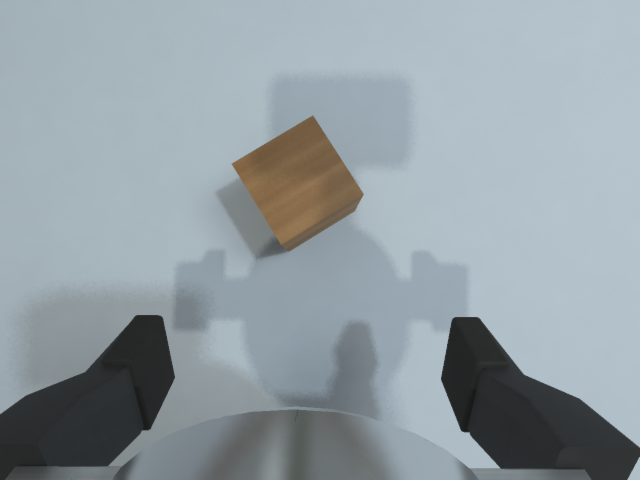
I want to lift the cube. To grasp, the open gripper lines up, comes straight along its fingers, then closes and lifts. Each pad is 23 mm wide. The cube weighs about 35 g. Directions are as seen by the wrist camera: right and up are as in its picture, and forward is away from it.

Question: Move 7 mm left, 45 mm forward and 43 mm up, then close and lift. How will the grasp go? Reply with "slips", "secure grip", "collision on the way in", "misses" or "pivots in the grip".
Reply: secure grip

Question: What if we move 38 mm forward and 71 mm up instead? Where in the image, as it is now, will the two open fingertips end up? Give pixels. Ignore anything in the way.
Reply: [206, 153] and [414, 154]

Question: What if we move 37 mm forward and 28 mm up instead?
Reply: [205, 254] and [414, 255]

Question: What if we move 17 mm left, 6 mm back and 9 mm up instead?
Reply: [106, 326] and [398, 327]

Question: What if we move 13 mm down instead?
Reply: [169, 388] and [444, 389]

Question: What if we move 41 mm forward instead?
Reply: [208, 319] and [413, 320]

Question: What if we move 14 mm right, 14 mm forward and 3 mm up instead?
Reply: [224, 328] and [471, 329]

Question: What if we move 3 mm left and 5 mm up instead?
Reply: [159, 333] and [435, 335]
